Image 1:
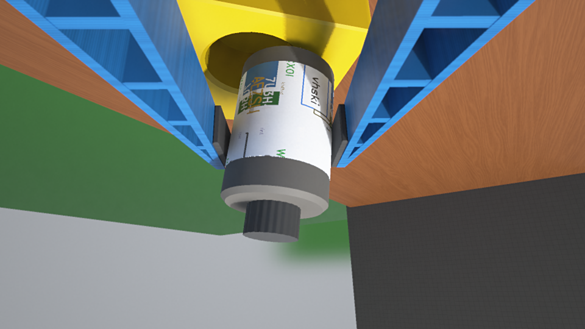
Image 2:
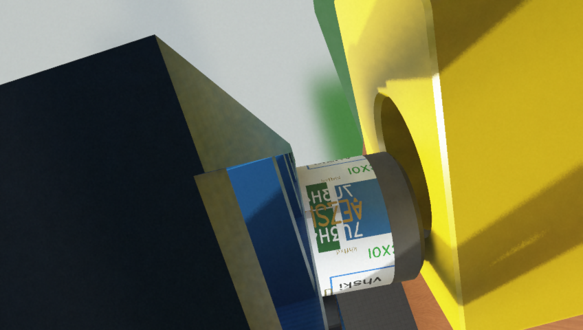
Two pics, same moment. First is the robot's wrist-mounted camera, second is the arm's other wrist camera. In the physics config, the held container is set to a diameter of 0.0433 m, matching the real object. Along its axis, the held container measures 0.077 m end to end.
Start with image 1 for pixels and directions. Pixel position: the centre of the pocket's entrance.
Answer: (253, 69)
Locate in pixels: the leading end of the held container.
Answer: (288, 75)
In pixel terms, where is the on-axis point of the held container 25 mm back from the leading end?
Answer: (283, 121)
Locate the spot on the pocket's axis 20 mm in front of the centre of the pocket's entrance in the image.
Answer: (252, 106)
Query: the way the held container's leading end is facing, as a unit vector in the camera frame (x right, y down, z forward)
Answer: [0.09, -0.92, 0.38]
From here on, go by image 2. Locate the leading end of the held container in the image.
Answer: (400, 212)
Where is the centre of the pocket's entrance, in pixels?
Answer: (398, 164)
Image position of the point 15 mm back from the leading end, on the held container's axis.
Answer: (357, 220)
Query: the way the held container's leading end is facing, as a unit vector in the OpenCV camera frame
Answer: [0.98, -0.18, 0.01]
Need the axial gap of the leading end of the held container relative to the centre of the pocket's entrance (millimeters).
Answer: 3
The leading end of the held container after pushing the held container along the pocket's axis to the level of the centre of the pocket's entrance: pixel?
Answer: (409, 210)
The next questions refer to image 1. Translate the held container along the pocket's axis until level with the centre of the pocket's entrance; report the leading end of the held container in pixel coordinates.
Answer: (288, 70)
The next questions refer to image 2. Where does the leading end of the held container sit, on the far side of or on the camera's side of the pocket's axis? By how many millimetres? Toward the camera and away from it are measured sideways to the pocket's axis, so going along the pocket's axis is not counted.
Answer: 7 mm to the far side
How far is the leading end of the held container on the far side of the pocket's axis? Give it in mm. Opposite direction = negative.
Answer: 7
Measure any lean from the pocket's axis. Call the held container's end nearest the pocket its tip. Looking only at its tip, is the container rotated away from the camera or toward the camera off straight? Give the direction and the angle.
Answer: Away from the camera, 5°
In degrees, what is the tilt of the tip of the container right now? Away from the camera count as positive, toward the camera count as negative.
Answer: +5°
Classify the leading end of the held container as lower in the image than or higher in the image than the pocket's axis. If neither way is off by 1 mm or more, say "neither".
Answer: Lower
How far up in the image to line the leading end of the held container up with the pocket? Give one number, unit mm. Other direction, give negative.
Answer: 15
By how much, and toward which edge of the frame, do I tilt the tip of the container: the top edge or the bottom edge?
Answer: 6° toward the top edge
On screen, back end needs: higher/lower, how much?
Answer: Lower, 6°
